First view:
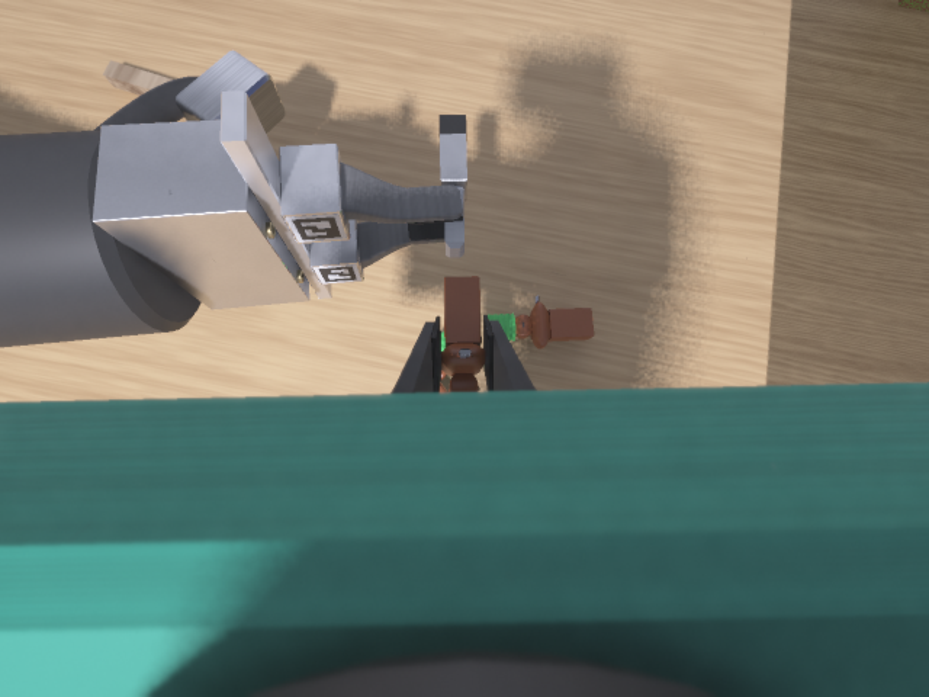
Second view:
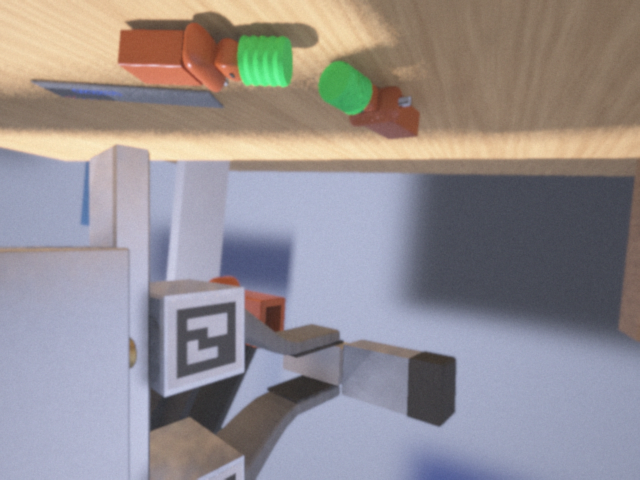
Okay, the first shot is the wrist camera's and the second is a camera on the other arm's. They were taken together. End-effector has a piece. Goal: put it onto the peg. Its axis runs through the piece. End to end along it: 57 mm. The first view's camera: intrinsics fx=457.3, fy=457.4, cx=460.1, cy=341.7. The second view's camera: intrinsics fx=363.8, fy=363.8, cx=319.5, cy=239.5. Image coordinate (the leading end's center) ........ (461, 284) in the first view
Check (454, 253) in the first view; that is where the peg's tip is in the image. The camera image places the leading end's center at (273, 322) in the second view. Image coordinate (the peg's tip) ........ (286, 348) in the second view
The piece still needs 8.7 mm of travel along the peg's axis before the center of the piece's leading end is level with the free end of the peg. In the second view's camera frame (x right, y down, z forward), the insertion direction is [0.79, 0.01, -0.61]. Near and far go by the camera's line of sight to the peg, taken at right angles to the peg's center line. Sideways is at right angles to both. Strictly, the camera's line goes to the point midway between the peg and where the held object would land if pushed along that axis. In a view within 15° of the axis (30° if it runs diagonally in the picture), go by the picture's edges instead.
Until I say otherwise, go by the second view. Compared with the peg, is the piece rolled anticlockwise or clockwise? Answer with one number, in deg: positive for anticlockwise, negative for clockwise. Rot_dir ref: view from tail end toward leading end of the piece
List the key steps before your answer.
Across its leading end, its midline runs from (271, 345) to (274, 298)
Matched to the peg, that would run from (271, 346) to (274, 298)
So it's rolled about 1° clockwise
Answer: -1
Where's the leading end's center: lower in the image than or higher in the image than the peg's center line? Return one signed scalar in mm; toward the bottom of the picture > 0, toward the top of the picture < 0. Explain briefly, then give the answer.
Leading end at (273, 322), peg at (286, 348)
Gap along the axis ≈ 8.7 mm
Pushed straight on, it lands at (292, 326)
Its miss has a component of 23.4 px toward the top of the picture
Scale that way ≈ 3.22 px/mm
Offset = 23.4 / 3.22 = 7.3 mm
Answer: -7.3
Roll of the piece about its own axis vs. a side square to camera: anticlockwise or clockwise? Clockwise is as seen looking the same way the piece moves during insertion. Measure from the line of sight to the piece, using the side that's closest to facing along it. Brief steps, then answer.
Across its leading end, its midline runs from (271, 345) to (274, 298)
Square to the camera, that would run from (266, 346) to (279, 299)
So it's rolled about 18° clockwise
Answer: Clockwise
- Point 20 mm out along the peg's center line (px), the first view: (455, 307)
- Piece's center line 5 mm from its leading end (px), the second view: (262, 319)
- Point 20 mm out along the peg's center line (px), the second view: (245, 338)
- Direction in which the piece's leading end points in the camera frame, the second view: [0.79, 0.04, -0.61]
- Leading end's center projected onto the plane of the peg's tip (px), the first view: (460, 261)
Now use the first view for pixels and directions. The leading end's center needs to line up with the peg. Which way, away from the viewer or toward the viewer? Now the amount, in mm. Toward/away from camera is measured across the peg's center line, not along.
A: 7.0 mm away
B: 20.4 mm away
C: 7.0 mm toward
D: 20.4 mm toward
C
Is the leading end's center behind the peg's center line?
Yes
